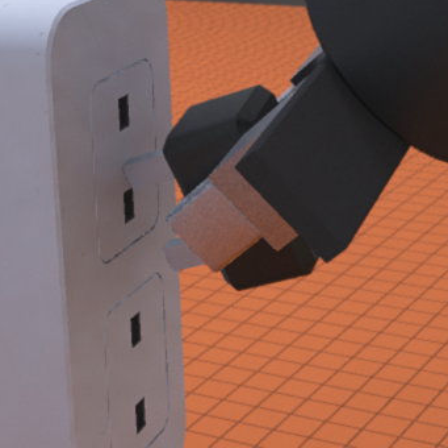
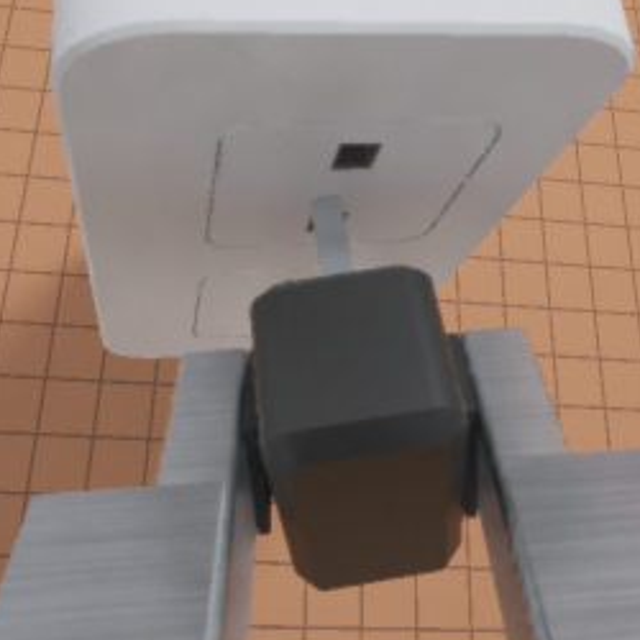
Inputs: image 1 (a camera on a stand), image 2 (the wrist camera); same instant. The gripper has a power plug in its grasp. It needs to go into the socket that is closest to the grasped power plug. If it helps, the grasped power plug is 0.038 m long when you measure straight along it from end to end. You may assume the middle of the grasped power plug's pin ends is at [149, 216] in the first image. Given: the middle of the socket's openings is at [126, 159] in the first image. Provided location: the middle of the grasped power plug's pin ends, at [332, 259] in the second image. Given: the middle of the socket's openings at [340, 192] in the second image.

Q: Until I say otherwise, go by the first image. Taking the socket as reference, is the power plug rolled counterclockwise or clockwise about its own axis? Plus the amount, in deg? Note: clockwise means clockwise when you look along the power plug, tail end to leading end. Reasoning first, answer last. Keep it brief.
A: Across its leading end, its midline runs from [122, 163] to [175, 267]
Matched to the socket, that would run from [127, 158] to [170, 273]
So it's rolled about 12° counterclockwise
Answer: Counterclockwise, 12 degrees
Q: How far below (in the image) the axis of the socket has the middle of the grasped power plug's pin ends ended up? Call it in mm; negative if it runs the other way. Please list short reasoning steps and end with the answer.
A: Leading end at [149, 216], socket at [126, 159]
Gap along the axis ≈ 4.7 mm
Pushed straight in, it lands at [130, 214]
Its miss has a component of 54.6 px toward the bottom of the picture
Scale that way ≈ 4.37 px/mm
Offset = 54.6 / 4.37 = 12.5 mm
Answer: 12.5
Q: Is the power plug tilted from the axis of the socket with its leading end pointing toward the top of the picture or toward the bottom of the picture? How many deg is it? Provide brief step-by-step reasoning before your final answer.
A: Leading end at [149, 216]
10 mm back along its center line: [186, 206]
If it were straight, that would be at [189, 220]
The difference has a component of 13.7 px toward the top of the picture
At about 4.43 px/mm, that's 13.7 / 4.43 = 3.1 mm
Its tail end leans asin(3.1 / 10) = 18° that way, so its leading end points toward the bottom of the picture
Answer: Down, 18 degrees
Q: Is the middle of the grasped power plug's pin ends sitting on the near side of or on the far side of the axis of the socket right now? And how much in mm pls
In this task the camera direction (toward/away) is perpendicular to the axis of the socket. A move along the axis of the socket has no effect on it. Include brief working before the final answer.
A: The first image: leading end at [149, 216], socket at [126, 159]
The second image: leading end at [332, 259], socket at [340, 192]
Let g be the gap along the axis, d the offset away from the first image's camera, and s the offset downward in the first image
s ≈ 12.5 mm
In the first image it looks 6.2 mm out along the axis: 0.91 g + 0.42 d - 0.01 s = 6.2
In the second image it looks -2.1 mm across the axis (right is positive): 0.86 d - 0.51 s = -2.1
Solving: g = 4.7 mm, d = 5.0 mm
Answer: Far side, 5.0 mm
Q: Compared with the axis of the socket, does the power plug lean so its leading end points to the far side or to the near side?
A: Far side
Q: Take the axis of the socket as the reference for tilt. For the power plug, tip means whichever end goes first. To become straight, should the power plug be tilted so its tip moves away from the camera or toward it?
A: It should be tilted so its tip moves toward the camera.
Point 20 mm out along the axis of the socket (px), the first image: [207, 165]
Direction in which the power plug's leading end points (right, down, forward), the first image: [-0.83, 0.26, 0.49]
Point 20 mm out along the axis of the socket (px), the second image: [356, 344]
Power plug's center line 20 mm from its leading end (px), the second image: [353, 385]
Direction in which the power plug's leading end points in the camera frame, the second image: [-0.14, -0.69, 0.71]
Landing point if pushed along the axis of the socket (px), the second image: [329, 228]
